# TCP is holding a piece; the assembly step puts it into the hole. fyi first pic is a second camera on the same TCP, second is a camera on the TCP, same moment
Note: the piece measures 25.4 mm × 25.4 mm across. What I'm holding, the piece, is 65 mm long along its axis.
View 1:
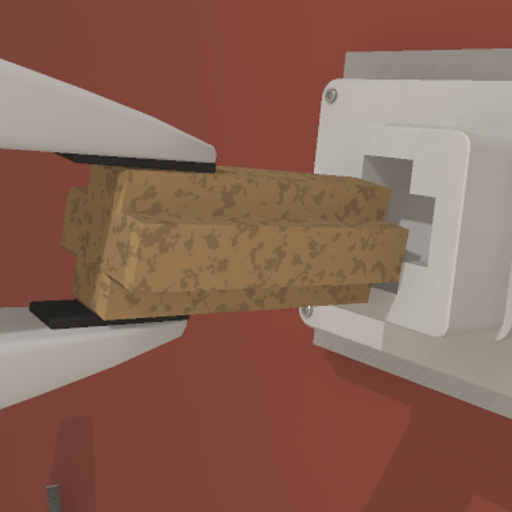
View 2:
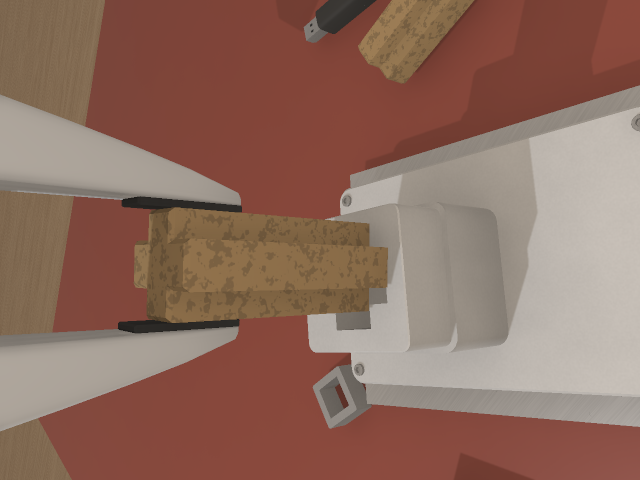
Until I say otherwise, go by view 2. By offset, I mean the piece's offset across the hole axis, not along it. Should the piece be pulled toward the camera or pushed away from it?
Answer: pushed
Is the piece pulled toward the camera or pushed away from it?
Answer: pulled
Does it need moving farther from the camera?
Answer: Yes.
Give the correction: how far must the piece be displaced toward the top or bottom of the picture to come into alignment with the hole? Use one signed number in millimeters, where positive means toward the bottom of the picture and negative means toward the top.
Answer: +4.6 mm
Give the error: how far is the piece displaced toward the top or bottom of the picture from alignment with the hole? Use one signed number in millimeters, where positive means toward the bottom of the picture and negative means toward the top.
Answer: -4.6 mm
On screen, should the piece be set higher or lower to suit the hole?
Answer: lower
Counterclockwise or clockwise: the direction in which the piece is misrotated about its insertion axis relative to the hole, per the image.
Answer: clockwise
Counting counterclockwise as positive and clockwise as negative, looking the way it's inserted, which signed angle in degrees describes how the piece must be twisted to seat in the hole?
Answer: 7°
